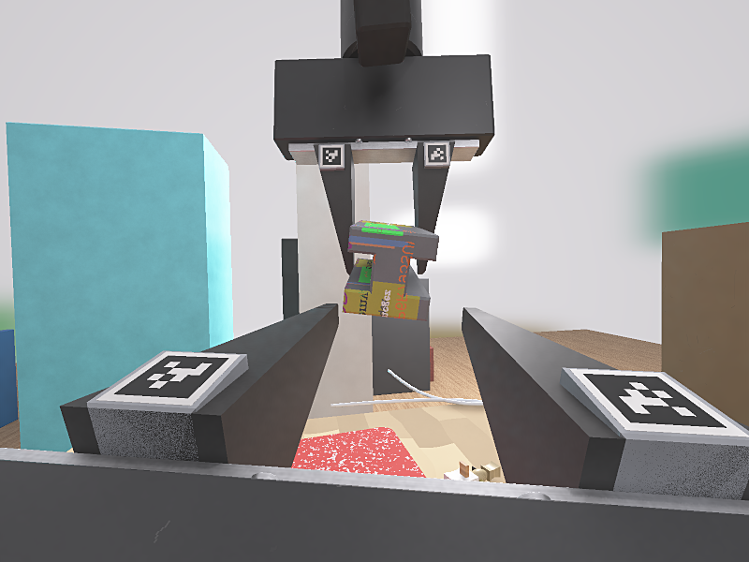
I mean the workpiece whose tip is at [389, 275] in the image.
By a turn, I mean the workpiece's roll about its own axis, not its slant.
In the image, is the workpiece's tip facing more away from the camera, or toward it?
Toward

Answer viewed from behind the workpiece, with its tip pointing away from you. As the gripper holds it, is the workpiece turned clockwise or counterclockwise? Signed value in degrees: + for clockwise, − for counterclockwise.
-7

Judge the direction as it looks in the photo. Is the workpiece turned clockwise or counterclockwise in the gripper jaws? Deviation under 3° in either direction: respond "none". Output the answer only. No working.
Clockwise
